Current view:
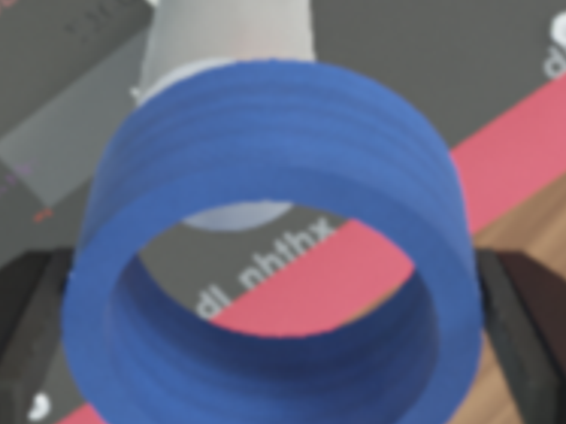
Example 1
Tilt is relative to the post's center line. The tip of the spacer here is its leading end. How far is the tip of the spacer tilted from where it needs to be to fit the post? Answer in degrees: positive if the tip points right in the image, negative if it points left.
+2°
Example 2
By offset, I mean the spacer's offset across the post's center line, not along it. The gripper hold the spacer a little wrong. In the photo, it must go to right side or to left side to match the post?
Left side
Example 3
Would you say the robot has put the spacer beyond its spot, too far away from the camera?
Yes
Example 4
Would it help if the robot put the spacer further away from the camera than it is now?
No
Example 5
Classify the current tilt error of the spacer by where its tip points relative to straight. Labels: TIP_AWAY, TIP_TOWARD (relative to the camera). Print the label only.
TIP_TOWARD
